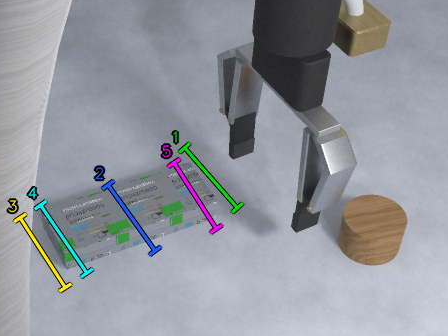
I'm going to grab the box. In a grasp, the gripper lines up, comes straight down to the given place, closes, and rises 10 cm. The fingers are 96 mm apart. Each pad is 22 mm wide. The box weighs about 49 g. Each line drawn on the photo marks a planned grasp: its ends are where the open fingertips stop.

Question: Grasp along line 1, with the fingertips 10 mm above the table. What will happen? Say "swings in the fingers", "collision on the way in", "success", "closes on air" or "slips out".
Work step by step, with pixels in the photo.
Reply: Open fingertips: [184, 147] and [237, 207]
Way in: clear.
Between the pads: nothing. They close 3 mm to the side of it.
Answer: closes on air
